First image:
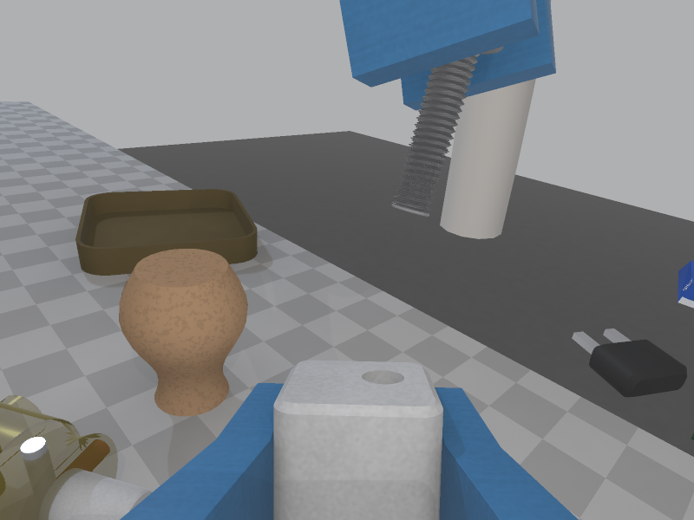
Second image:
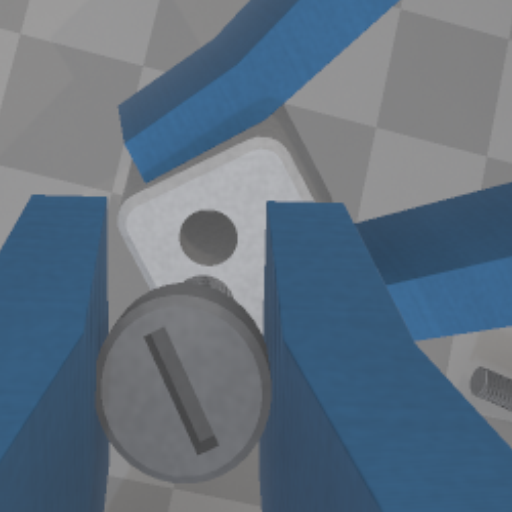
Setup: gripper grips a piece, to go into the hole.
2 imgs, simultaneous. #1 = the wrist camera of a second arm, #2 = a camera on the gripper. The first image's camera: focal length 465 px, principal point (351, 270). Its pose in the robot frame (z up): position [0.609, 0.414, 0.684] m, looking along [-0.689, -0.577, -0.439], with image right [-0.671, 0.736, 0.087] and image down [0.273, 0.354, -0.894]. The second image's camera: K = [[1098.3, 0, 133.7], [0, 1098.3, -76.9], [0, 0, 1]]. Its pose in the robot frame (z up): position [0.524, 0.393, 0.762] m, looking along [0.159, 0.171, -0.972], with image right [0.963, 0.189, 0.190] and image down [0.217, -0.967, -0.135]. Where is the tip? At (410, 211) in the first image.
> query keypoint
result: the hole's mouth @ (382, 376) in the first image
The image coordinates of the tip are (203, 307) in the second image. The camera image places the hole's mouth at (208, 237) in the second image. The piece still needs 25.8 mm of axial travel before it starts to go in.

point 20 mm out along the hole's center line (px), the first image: (385, 249)
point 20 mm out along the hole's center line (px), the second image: (206, 317)
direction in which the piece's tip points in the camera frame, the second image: [0.11, 0.17, 0.98]
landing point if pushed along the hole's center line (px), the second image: (207, 206)
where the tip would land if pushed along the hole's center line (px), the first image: (405, 380)
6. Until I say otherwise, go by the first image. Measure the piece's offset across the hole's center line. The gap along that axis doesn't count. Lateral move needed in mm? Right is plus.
-3.4 mm
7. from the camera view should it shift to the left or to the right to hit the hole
to the left
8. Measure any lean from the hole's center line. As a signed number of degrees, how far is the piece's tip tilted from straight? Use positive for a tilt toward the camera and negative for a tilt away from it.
-5°
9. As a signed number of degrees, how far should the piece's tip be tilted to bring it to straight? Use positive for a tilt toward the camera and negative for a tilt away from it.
+5°
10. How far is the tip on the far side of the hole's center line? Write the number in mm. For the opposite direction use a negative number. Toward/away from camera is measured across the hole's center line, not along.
-1.3
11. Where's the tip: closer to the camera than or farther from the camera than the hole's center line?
closer
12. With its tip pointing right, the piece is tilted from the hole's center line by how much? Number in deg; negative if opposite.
-15
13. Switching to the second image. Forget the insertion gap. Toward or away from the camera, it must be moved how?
Away from the camera
